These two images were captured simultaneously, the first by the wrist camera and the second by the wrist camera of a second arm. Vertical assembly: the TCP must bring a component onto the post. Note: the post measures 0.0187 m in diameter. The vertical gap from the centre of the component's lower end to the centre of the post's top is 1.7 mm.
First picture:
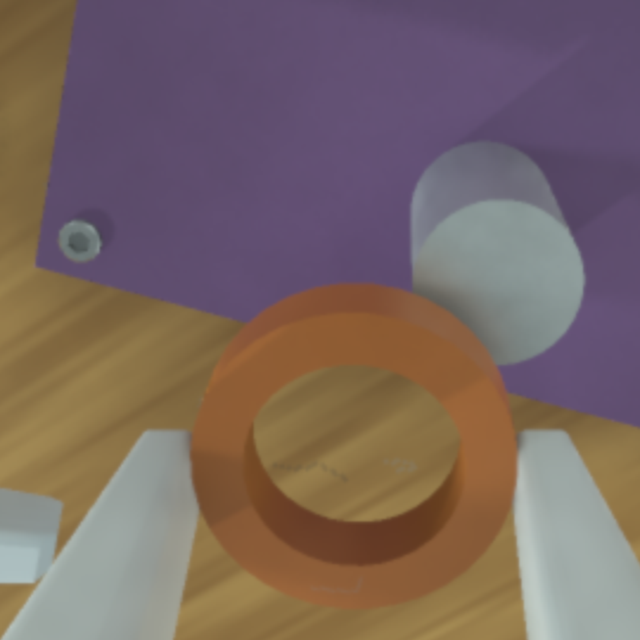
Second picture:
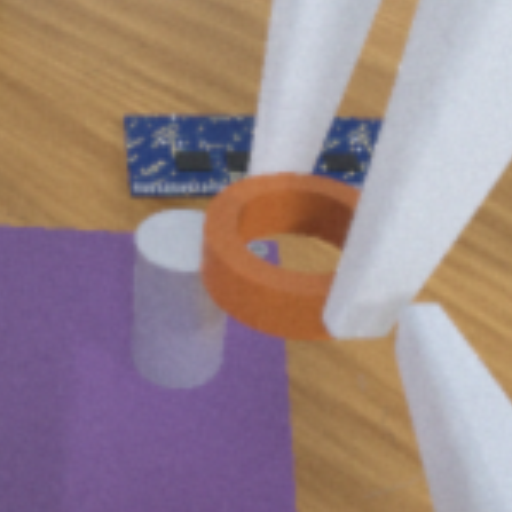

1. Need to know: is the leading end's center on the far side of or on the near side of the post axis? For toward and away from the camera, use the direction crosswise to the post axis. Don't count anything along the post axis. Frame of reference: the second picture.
near side
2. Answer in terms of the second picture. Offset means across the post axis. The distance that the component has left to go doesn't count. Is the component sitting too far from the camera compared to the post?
No
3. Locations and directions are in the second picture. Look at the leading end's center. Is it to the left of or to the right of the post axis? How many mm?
21.0 mm right
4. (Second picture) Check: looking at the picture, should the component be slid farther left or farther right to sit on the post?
Farther left
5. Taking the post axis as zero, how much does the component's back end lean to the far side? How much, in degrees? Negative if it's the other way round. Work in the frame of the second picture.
0.0
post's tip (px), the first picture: (498, 285)
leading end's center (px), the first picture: (357, 430)
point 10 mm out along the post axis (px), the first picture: (504, 314)
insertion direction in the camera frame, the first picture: [0.00, -0.44, 0.90]
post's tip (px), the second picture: (185, 239)
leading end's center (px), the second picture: (296, 274)
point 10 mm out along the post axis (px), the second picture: (188, 195)
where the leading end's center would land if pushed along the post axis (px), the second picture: (295, 281)
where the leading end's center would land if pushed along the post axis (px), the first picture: (357, 423)
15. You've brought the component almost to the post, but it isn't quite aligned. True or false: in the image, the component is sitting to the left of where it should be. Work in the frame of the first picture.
True
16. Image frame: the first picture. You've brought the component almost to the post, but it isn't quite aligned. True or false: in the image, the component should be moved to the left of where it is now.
False
